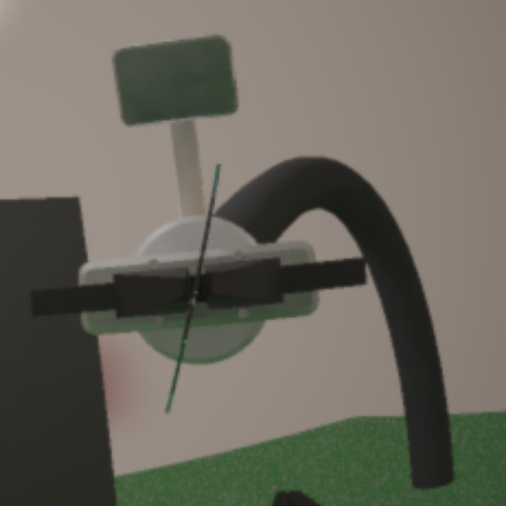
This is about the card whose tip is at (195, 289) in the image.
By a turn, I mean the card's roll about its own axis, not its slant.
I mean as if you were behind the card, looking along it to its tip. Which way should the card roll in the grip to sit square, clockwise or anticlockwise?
clockwise
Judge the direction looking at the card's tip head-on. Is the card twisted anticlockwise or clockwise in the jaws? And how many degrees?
16.8° clockwise
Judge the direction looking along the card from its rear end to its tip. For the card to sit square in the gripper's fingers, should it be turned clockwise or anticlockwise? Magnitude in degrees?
16.8° clockwise
